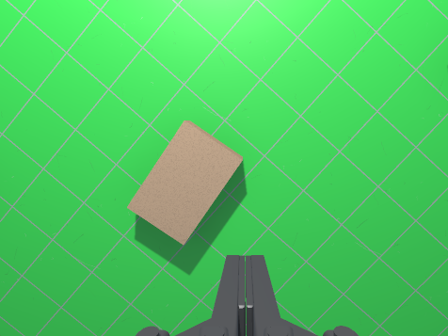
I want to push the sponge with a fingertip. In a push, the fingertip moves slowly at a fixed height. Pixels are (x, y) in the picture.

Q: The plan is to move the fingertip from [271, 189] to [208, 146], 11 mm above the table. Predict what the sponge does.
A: It slides, and turns counterclockwise by about 30° (seen from above).
